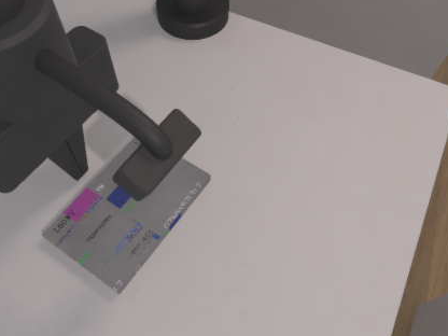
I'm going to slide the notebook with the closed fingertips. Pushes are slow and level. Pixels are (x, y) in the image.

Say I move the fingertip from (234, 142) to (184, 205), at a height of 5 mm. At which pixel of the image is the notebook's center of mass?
(130, 206)

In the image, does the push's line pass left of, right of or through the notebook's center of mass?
Right of it

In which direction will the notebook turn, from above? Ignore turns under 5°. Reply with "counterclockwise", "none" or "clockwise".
clockwise
